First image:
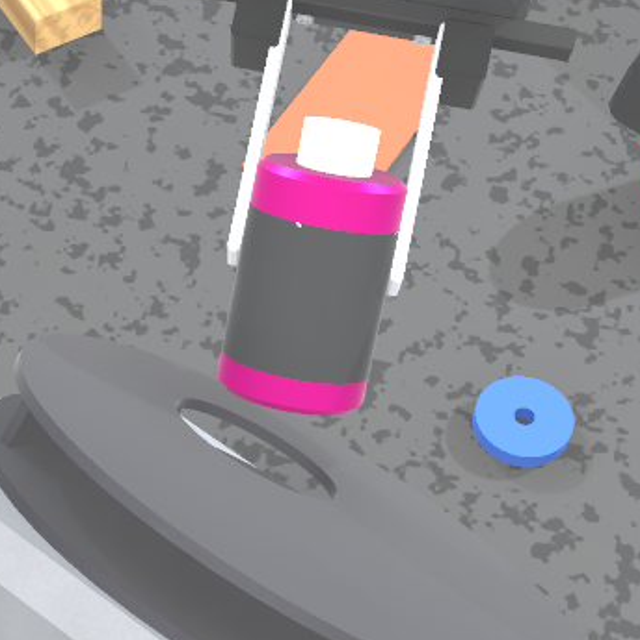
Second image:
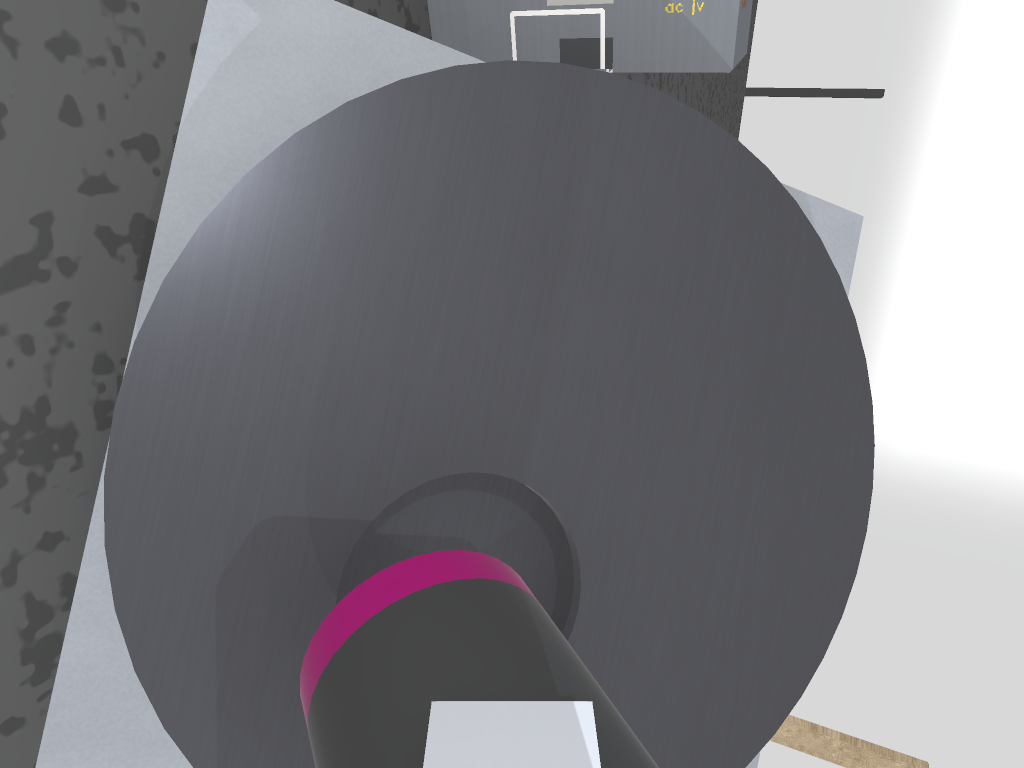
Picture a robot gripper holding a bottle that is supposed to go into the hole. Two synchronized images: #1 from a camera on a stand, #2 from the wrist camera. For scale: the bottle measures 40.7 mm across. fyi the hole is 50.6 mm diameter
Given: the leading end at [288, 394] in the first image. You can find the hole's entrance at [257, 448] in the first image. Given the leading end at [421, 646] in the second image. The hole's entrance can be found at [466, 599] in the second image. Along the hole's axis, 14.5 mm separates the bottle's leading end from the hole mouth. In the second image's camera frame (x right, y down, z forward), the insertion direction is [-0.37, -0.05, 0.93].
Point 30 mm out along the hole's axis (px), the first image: [313, 354]
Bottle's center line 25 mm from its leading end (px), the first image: [305, 307]
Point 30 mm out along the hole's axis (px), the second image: [525, 666]
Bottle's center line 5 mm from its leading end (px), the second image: [430, 667]
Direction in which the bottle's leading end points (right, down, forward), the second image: [-0.42, -0.36, 0.83]
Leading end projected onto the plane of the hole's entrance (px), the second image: [402, 614]
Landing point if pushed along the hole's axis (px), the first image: [261, 438]

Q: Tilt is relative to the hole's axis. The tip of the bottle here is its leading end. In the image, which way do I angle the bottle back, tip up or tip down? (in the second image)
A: Tip down

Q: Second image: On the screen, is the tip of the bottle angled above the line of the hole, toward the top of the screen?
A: Yes

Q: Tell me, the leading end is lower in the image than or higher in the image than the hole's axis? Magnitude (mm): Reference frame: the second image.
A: 1.2 mm lower

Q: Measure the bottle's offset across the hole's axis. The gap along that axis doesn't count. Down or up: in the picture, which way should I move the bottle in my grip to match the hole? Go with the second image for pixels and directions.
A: up

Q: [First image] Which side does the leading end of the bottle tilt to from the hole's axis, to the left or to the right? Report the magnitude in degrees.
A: 19° right

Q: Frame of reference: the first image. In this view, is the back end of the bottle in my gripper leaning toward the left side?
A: Yes
